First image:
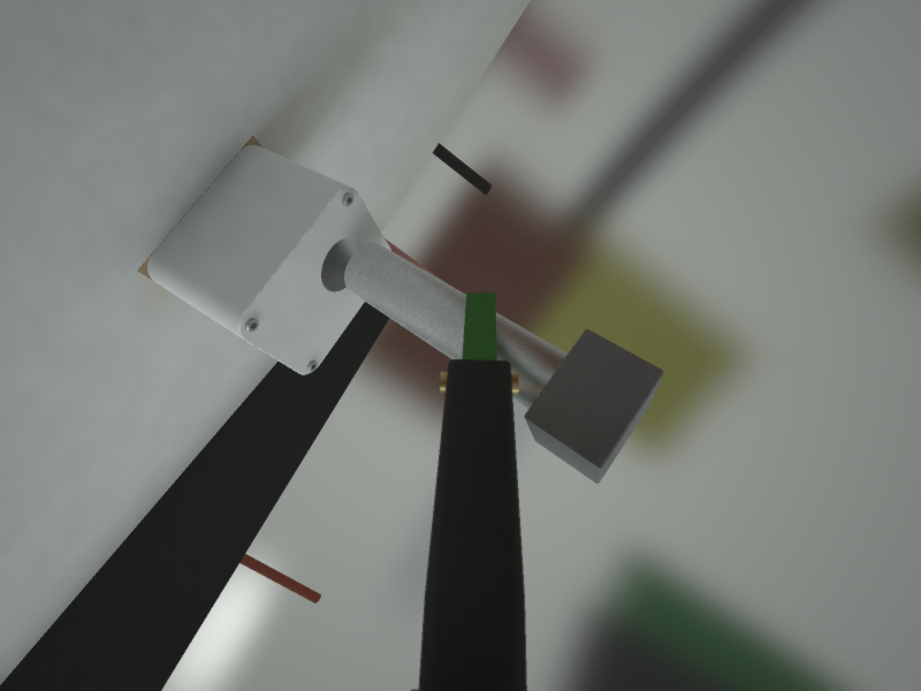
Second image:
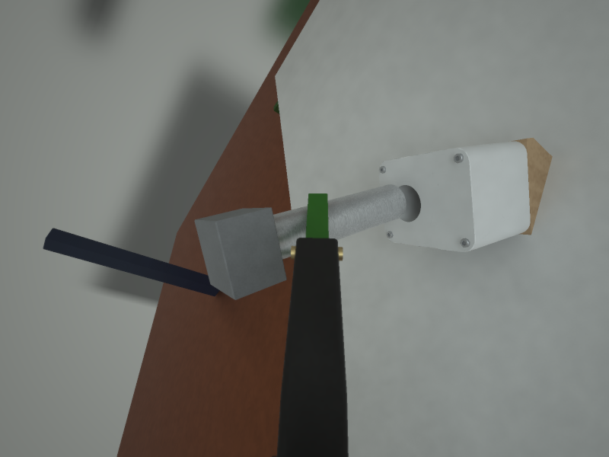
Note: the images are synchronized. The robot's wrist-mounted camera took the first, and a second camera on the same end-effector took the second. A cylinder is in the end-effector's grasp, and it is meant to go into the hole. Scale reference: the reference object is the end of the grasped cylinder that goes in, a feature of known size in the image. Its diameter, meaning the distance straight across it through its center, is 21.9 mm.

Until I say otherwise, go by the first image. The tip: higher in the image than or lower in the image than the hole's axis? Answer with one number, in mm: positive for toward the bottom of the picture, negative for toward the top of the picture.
-2.8
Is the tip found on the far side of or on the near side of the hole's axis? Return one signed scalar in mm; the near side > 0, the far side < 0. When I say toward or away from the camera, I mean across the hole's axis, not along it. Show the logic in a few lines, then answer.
The first image: tip at (366, 268), hole at (342, 264)
The second image: tip at (391, 202), hole at (406, 203)
Let g be the gap along the axis, d the offset away from the first image's camera, and s the offset downward in the first image
s ≈ -2.8 mm
In the first image it looks 8.4 mm out along the axis: 0.81 g + 0.59 d + 0.01 s = 8.4
In the second image it looks -2.8 mm across the axis (down is positive): -0.99 d - 0.13 s = -2.8
Solving: g = 8.1 mm, d = 3.2 mm
=> -3.2
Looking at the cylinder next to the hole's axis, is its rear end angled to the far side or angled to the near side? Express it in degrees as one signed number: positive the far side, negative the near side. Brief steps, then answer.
If it were straight, the cylinder would be seen about 56° from end-on
It's seen about 52° from end-on
Its rear end leans 56 - 52 = 4° to the near side, so its tip points to the far side
=> -4
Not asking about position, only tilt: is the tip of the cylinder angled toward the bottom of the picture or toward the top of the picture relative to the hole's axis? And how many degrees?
4° up
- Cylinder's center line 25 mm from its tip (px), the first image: (412, 297)
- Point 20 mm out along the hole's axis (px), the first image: (382, 285)
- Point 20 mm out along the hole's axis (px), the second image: (381, 208)
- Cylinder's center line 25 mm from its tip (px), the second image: (362, 211)
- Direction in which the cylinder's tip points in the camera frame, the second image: [0.82, -0.25, 0.52]
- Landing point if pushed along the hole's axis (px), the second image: (401, 200)
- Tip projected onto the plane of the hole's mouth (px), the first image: (350, 260)
